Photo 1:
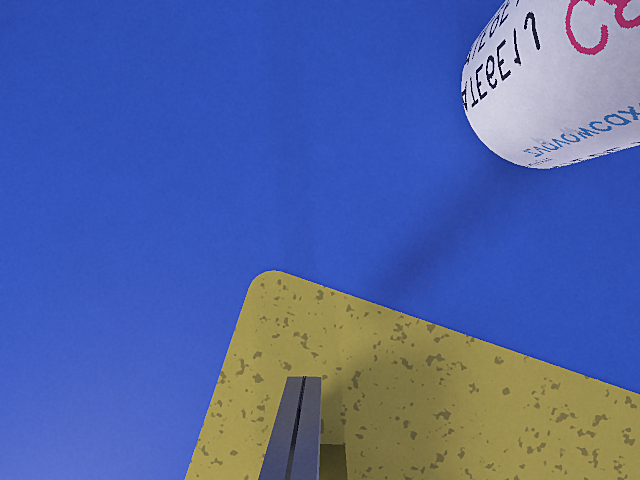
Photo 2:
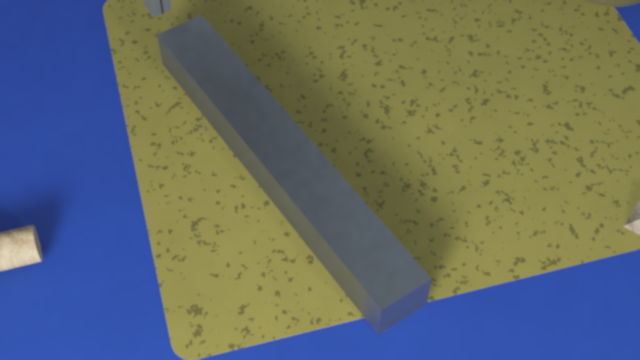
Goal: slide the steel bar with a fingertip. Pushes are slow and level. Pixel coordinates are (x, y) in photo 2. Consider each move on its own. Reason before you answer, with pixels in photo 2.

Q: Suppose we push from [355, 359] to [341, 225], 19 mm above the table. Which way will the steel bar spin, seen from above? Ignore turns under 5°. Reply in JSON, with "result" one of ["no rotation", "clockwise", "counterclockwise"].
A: Center of mass: [281, 159]
Looking along the push, its line passes 34 mm right of the center of mass.
Pushing on the right turns it counterclockwise.
Answer: {"result": "counterclockwise"}

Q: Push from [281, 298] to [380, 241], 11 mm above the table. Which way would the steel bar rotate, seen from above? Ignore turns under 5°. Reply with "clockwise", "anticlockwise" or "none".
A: Center of mass: [281, 159]
Looking along the push, its line passes 85 mm right of the center of mass.
Pushing on the right turns it counterclockwise.
Answer: anticlockwise
